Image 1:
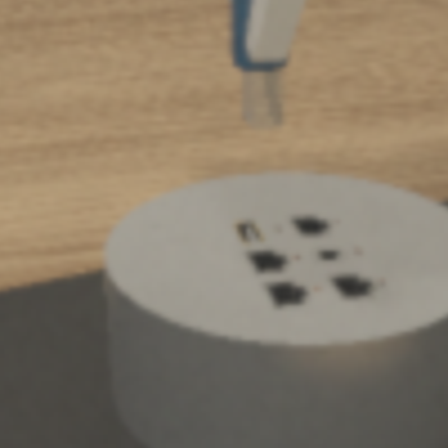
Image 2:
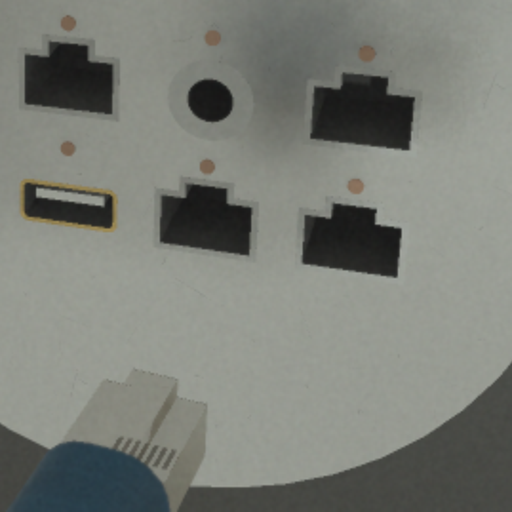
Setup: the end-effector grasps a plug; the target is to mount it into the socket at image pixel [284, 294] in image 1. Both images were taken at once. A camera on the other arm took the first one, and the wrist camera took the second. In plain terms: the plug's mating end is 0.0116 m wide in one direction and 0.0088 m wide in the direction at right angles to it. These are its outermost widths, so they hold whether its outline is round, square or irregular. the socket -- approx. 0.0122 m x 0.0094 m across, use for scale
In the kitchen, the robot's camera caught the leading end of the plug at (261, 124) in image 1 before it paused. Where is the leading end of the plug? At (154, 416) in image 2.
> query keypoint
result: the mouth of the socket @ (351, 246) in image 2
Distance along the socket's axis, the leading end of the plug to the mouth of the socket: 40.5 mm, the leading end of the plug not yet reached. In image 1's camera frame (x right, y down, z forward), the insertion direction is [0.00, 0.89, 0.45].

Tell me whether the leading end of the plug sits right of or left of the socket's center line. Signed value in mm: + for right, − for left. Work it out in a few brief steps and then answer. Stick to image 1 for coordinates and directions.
Tip at (261, 124), socket at (284, 294)
Gap along the axis ≈ 40.5 mm
Pushed straight in, it lands at (259, 267)
Its miss has a component of 25.2 px left
Scale that way ≈ 3.83 px/mm
Offset = 25.2 / 3.83 = 6.6 mm
=> -6.6
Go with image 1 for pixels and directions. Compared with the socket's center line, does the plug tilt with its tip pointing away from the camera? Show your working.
If it were straight, the plug would be seen about 70° from end-on
It's seen about 75° from end-on
Its rear end leans 75 - 70 = 5° away from the camera, so its tip points toward the camera
=> no
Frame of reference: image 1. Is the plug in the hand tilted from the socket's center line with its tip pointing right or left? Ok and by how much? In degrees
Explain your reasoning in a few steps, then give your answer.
Tip at (261, 124)
10 mm back along its center line: (260, 85)
If it were straight, that would be at (261, 86)
The difference has a component of 1.1 px left
At about 4.01 px/mm, that's 1.1 / 4.01 = 0.3 mm
Its rear end leans asin(0.3 / 10) = 2° that way, so its tip points right
=> right, 2°
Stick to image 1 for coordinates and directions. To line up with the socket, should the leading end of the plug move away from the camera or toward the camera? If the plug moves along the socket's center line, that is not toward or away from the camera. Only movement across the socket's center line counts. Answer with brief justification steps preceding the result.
Image 1: tip at (261, 124), socket at (284, 294)
Image 2: tip at (154, 416), socket at (351, 246)
Let g be the gap along the axis, d the offset away from image 1's camera, and s the offset to the right in image 1
s ≈ -6.6 mm
In image 1 it looks 42.6 mm out along the axis: 0.88 g + 0.47 d + 0.01 s = 42.6
In image 2 it looks -15.4 mm across the axis (right is positive): -0.99 d + 0.13 s = -15.4
Solving: g = 40.6 mm, d = 14.7 mm
=> toward
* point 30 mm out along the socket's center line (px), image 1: (286, 185)
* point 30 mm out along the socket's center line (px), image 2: (319, 370)
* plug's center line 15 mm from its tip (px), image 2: (104, 499)
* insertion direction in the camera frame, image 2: [0.32, -0.34, 0.88]
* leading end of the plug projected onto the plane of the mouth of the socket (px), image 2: (227, 244)
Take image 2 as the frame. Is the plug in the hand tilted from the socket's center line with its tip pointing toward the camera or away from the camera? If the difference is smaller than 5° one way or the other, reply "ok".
ok
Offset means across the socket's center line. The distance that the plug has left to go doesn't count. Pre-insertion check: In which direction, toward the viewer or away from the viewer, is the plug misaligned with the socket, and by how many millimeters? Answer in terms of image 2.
Away from the viewer, 5.9 mm
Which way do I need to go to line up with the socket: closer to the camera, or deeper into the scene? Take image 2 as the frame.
Closer to the camera.
